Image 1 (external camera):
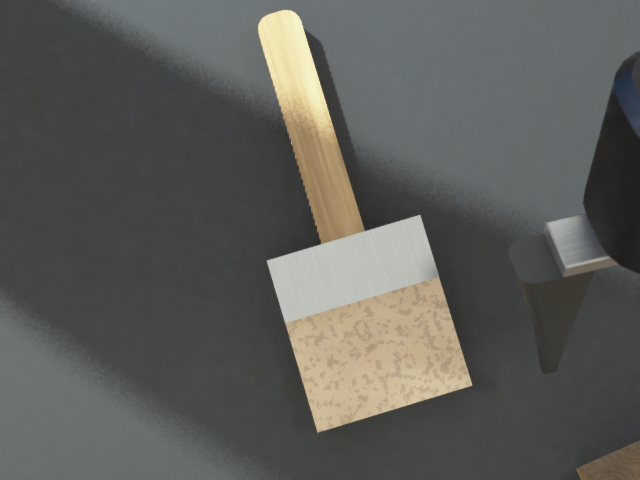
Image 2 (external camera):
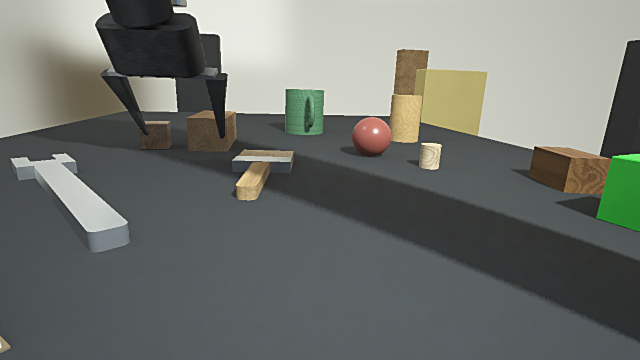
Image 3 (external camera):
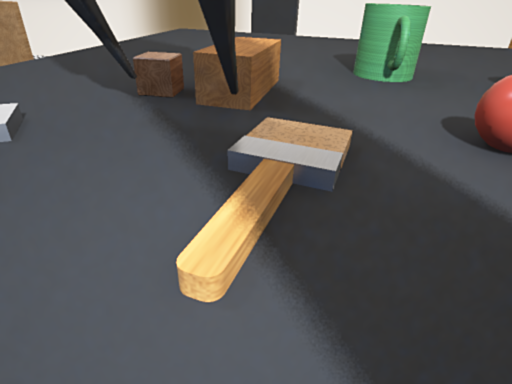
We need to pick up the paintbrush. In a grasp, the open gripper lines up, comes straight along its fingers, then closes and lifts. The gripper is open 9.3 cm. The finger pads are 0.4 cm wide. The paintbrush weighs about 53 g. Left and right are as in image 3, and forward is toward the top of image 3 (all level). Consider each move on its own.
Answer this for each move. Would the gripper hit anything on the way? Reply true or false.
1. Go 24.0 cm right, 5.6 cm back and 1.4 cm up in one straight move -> true
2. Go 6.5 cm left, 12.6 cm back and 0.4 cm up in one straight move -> false
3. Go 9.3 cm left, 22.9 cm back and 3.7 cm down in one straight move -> true
